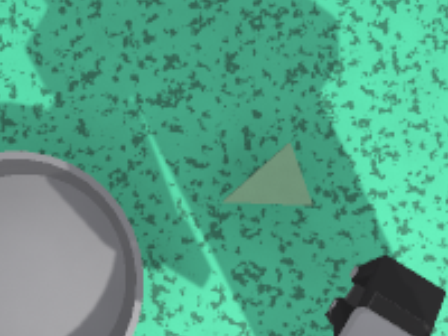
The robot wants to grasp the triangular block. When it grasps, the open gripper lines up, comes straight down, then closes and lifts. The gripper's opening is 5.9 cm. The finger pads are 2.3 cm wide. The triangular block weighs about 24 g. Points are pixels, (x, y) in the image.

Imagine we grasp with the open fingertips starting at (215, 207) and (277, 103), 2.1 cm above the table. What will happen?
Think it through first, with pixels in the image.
Way in: clear.
The fingers overlap it by 2.1 cm from their tips.
Width at the pads: 1.9 cm
Once gripped, the pads press on it about 20° from head-on.
Weight: about 24 g
Center of mass: (274, 182), 1.5 cm horizontally from the middle of where it's gripped
The pads can hold that.
Answer: It's held firmly, and lifts cleanly.
